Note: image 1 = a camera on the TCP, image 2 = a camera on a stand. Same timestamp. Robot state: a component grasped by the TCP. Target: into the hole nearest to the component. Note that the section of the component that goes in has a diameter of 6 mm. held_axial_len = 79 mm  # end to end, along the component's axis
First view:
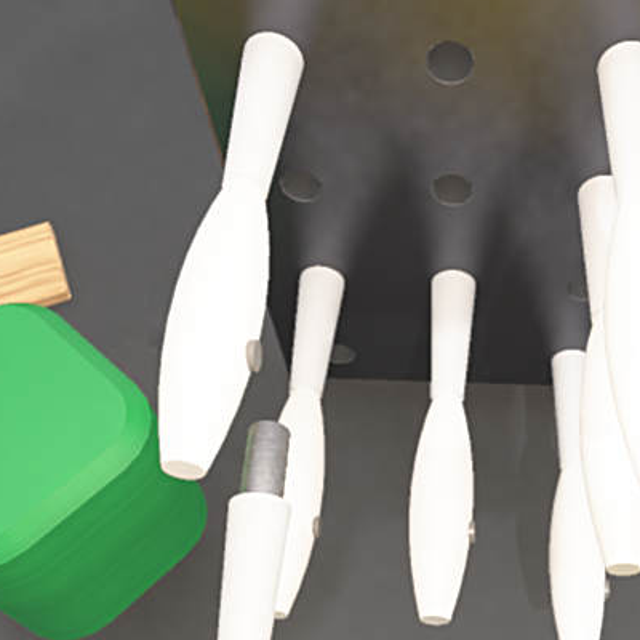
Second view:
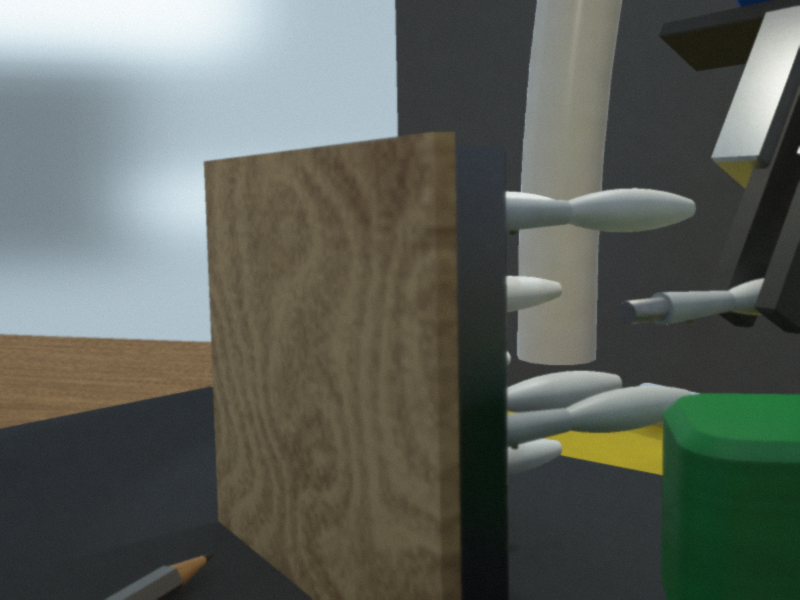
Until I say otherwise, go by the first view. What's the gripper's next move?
Swing the component's tail end 2 degrees left, pivoting on its tip. Move the component 1.6 mm left. Then slide it straight in.

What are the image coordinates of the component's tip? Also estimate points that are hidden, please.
[270, 430]

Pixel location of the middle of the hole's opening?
[301, 186]

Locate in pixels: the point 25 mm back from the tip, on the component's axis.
[249, 597]

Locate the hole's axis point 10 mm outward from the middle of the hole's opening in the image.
[293, 230]

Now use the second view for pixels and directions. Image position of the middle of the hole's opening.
[473, 327]

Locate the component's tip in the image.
[627, 312]

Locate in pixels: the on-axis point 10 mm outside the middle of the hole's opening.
[510, 323]

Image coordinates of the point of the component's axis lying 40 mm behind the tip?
[731, 300]

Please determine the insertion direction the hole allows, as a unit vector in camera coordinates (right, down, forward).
[-0.86, 0.07, -0.51]

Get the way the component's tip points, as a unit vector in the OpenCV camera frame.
[-0.84, 0.08, -0.54]

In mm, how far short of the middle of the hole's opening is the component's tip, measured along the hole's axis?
47.5 mm

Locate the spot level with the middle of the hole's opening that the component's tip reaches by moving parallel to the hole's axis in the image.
[470, 329]

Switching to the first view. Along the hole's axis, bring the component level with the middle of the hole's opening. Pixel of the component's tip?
[311, 189]

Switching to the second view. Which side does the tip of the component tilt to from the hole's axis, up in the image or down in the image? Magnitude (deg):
0 degrees

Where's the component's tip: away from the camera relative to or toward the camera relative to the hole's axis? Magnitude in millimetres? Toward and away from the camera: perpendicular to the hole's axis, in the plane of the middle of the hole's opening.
away, 1.6 mm
